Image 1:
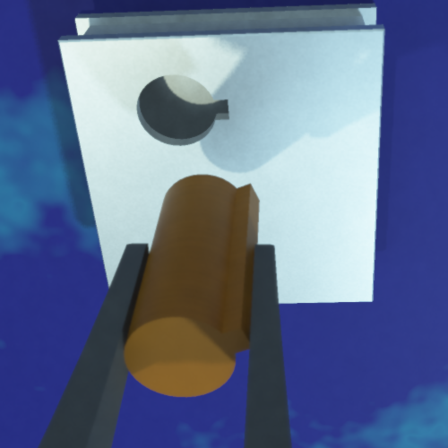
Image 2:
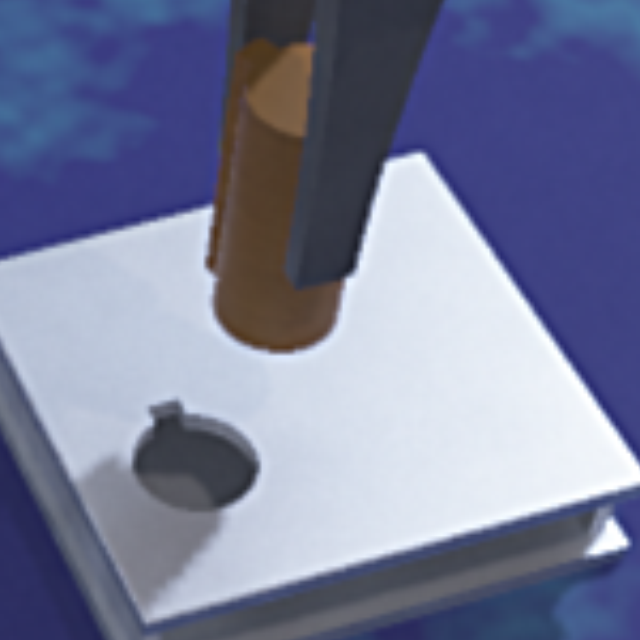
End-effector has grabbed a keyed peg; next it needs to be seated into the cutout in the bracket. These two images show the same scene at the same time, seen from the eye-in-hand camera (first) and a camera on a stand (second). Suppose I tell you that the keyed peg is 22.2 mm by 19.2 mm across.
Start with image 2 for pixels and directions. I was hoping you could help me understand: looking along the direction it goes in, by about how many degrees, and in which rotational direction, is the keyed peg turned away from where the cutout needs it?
20.9° counterclockwise
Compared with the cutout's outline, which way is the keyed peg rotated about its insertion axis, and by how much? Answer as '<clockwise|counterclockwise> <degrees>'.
counterclockwise 20.9
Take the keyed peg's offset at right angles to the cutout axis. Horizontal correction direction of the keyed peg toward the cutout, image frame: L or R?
L
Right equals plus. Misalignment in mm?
8.0 mm
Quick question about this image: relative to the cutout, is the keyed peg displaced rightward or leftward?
It's displaced rightward.
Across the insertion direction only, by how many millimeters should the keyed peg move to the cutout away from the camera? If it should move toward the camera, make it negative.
-14.0 mm
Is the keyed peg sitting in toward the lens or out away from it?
out
